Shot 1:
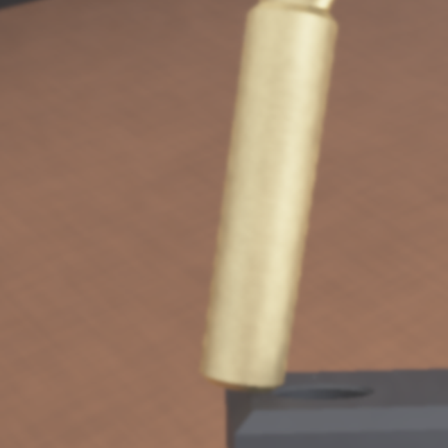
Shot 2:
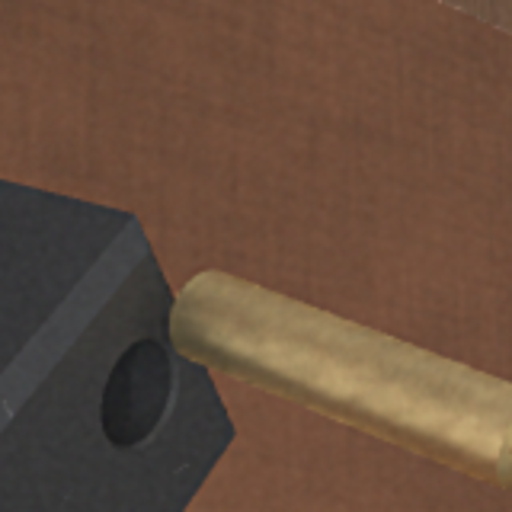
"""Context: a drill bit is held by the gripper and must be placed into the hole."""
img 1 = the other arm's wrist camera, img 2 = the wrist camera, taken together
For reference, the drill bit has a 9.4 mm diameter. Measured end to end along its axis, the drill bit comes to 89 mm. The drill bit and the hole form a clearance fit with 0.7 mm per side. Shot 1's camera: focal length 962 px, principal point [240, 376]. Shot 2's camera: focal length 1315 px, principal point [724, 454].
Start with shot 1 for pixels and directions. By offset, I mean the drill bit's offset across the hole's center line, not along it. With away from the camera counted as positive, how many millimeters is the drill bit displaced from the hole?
-3.5 mm

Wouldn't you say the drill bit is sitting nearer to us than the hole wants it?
Yes

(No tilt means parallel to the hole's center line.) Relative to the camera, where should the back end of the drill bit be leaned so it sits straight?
Away from the camera

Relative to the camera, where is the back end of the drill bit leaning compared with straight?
Toward the camera

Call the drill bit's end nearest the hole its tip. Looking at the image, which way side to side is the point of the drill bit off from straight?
Left

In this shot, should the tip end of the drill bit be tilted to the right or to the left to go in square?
It should be tilted to the right.

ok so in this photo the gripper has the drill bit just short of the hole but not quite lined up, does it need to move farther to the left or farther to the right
farther to the right

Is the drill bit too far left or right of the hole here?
left

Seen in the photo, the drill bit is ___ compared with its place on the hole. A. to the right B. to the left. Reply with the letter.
B
